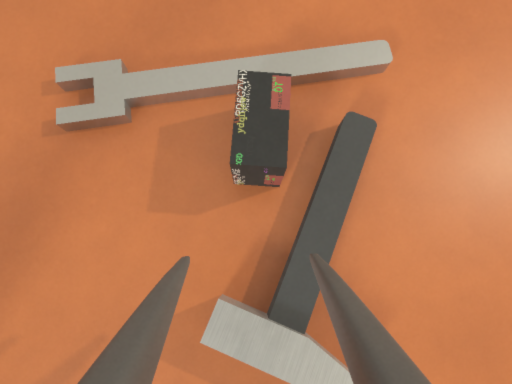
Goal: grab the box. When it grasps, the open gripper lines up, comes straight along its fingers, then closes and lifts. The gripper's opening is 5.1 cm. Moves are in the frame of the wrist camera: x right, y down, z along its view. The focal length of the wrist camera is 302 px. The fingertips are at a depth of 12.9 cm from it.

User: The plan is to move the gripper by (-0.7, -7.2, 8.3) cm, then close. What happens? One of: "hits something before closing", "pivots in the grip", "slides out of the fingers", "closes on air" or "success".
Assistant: hits something before closing

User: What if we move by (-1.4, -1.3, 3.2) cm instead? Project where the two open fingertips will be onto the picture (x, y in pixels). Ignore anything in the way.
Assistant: (177, 221) and (272, 219)

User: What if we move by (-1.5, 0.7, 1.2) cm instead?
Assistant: (164, 268) and (273, 266)
